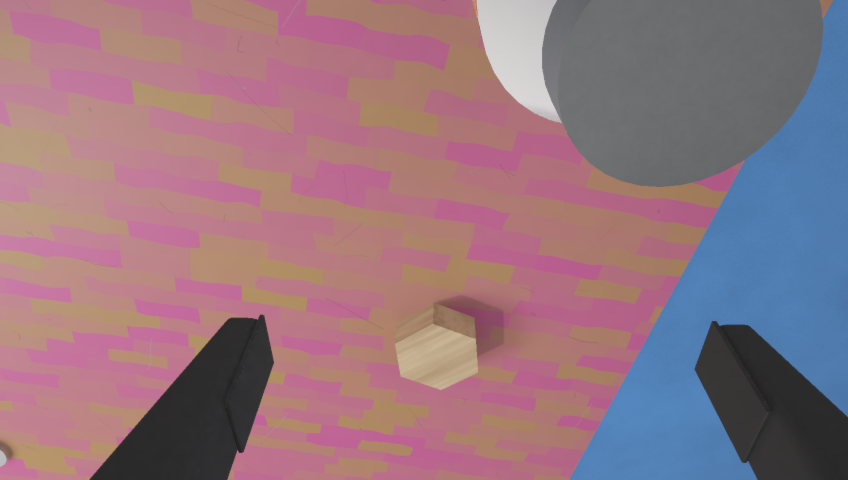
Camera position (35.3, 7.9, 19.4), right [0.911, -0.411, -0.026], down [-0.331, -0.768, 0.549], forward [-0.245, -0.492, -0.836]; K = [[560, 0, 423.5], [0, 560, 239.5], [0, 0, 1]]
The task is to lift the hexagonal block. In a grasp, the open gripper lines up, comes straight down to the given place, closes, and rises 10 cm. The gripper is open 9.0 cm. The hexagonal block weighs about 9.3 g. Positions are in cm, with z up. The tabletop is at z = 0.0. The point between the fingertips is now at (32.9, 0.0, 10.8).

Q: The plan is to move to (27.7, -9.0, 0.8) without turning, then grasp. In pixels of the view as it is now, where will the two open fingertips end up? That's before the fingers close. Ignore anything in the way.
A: (337, 354) and (532, 357)

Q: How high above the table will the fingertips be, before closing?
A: 0.8 cm

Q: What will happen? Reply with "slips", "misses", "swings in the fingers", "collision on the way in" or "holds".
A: holds
